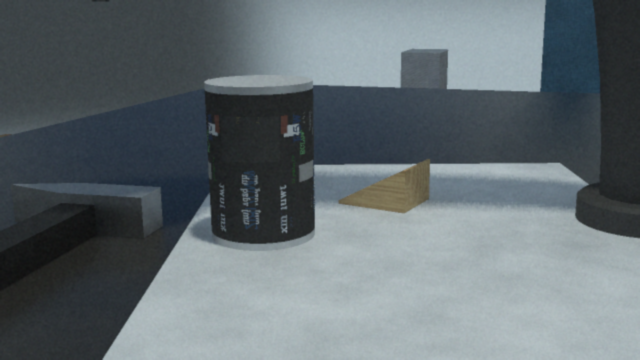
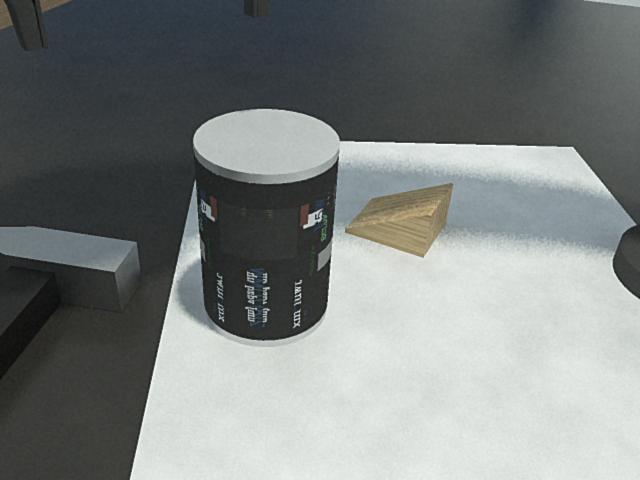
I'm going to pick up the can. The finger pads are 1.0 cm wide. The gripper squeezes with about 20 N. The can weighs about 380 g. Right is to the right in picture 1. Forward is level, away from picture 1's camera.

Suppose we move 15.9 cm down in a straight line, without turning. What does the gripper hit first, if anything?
The can
